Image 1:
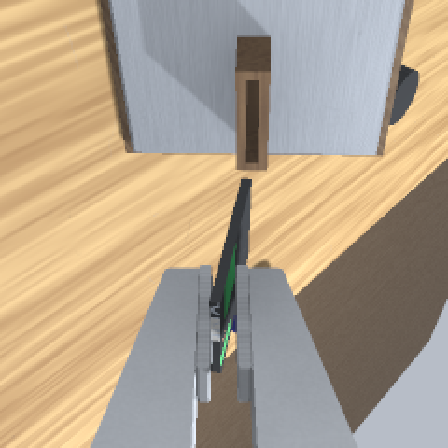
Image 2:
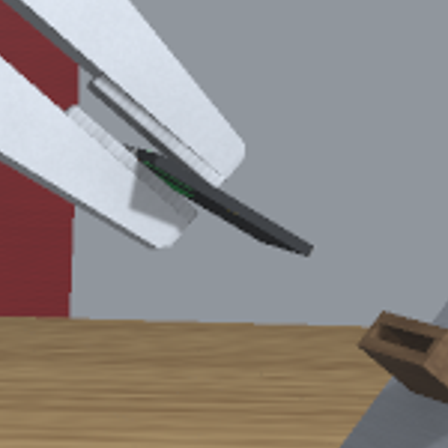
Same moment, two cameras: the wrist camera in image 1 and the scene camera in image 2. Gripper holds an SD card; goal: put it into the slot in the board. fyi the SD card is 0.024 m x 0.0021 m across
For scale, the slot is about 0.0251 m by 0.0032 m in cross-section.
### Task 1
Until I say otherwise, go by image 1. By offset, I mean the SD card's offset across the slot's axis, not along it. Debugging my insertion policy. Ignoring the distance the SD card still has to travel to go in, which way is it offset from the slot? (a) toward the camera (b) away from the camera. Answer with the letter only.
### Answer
b
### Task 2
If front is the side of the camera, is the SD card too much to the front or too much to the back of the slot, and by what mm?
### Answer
Too much to the back, 2.8 mm.
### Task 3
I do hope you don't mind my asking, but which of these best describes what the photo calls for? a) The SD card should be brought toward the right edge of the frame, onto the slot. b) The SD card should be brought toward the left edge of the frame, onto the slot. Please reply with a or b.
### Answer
a
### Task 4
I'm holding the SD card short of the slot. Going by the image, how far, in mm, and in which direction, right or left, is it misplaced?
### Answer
1.0 mm, left
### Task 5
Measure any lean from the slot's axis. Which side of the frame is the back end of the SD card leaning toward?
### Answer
Left
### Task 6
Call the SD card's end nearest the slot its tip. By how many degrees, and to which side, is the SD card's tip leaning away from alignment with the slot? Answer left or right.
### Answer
9 degrees, right
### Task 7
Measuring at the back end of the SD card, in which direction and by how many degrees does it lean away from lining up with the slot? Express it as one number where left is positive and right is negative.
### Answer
+9°
